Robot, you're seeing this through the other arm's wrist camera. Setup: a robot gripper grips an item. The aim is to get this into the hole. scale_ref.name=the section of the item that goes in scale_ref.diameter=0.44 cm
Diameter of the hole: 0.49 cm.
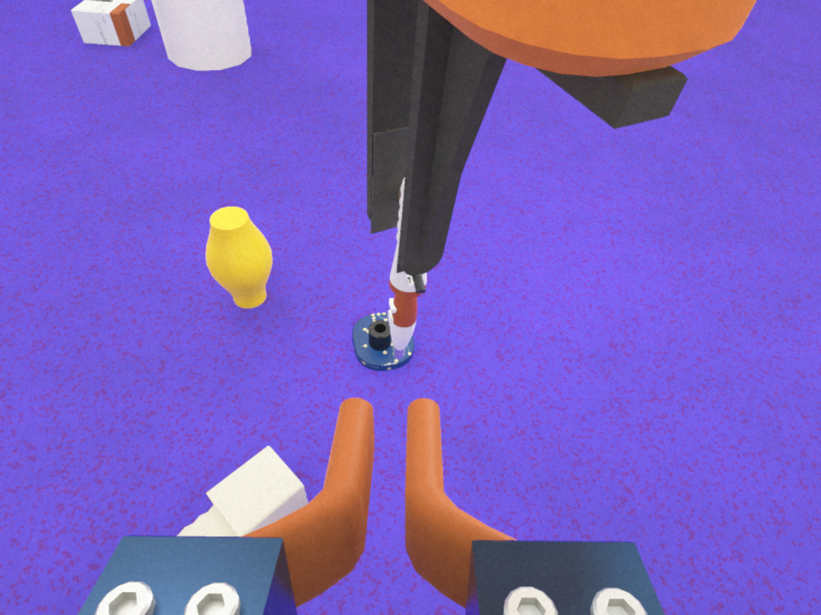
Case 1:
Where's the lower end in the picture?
[398, 357]
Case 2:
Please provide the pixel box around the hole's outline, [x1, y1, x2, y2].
[374, 323, 386, 333]
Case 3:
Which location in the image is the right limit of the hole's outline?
[386, 328]
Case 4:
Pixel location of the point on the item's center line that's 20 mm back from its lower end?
[402, 325]
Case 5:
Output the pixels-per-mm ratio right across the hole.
2.5
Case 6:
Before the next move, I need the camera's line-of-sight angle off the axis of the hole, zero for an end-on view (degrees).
39
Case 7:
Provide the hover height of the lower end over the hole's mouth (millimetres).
1.5
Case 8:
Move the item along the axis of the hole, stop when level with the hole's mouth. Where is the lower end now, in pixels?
[398, 359]
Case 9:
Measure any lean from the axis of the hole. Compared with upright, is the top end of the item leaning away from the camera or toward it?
toward
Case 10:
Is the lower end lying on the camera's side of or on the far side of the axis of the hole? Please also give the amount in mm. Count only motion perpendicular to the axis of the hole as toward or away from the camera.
15.2 mm to the camera's side
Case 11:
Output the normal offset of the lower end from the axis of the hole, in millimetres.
17.0
